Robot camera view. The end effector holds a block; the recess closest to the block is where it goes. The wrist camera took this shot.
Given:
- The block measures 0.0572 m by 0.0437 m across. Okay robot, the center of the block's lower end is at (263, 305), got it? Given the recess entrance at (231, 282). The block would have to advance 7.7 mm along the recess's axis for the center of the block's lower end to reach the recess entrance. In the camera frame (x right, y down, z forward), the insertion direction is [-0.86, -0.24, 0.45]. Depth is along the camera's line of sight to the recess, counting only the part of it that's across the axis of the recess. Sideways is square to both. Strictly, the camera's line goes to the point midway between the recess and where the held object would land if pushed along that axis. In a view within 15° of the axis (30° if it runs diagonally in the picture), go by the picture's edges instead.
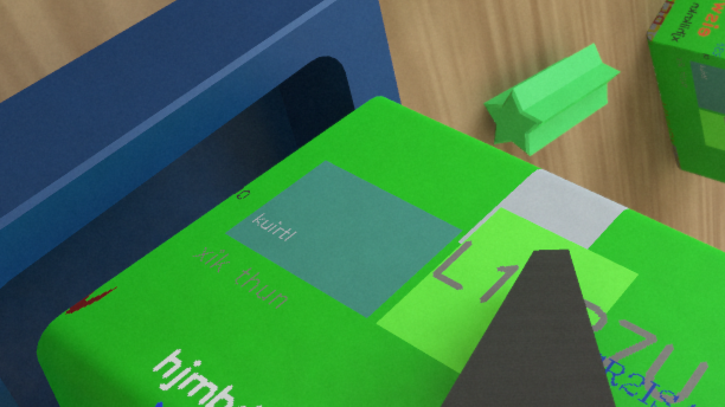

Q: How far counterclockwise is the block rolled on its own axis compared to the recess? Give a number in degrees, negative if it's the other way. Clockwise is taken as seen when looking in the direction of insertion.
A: -2
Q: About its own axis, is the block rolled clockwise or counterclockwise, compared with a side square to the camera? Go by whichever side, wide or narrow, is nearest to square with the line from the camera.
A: clockwise
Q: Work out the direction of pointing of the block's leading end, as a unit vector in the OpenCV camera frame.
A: [-0.83, -0.34, 0.44]
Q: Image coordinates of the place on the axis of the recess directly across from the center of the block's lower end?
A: (268, 300)
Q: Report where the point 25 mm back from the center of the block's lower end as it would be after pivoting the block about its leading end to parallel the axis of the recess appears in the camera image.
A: (399, 371)
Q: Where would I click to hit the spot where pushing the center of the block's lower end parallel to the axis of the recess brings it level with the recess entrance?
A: (225, 287)
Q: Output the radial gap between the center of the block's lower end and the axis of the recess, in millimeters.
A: 1.1 mm
